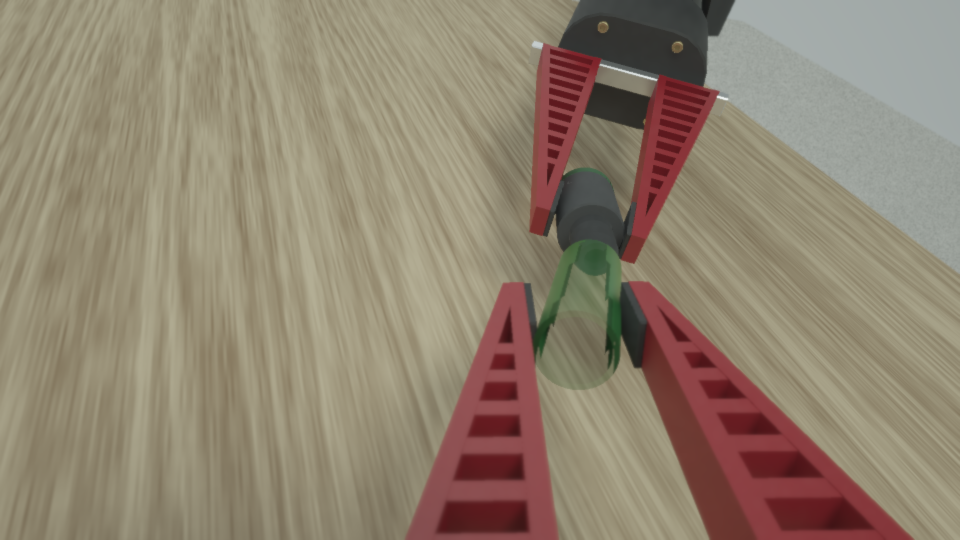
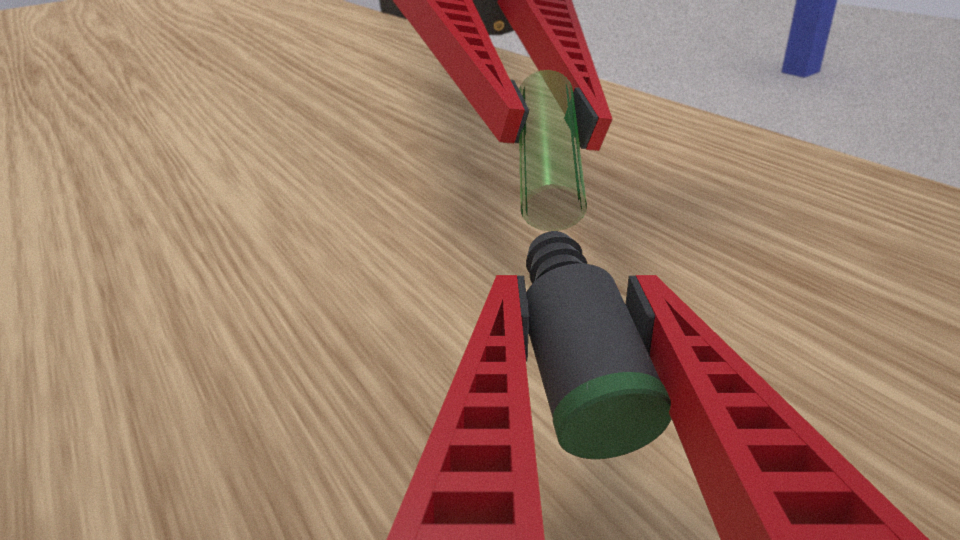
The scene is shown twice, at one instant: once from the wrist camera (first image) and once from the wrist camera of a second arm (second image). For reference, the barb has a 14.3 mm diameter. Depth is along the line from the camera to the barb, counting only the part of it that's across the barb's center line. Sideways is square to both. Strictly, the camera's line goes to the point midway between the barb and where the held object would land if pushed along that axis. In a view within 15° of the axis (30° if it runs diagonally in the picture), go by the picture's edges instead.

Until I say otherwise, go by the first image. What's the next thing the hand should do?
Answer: Swing the grasped tube's back end 5.8° right and 11.5° away from the camera, pivoting on its leading end. Shift the grasped tube 2.2 mm right and 4.0 mm away from the camera. Then guide it straight on.
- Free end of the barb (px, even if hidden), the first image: (596, 259)
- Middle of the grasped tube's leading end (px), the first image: (589, 269)
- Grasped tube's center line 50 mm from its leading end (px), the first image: (576, 346)
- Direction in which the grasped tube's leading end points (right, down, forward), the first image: [0.21, -0.30, 0.93]
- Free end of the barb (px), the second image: (550, 248)
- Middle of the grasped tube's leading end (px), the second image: (553, 209)
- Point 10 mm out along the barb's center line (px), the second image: (541, 224)
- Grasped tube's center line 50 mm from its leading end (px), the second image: (545, 98)
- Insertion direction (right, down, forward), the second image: [0.16, 0.66, -0.73]
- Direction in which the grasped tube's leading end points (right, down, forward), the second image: [-0.02, 0.76, -0.65]
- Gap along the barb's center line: 12.5 mm
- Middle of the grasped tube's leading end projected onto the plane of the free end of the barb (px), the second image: (565, 239)
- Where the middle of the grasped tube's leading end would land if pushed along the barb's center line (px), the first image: (586, 249)
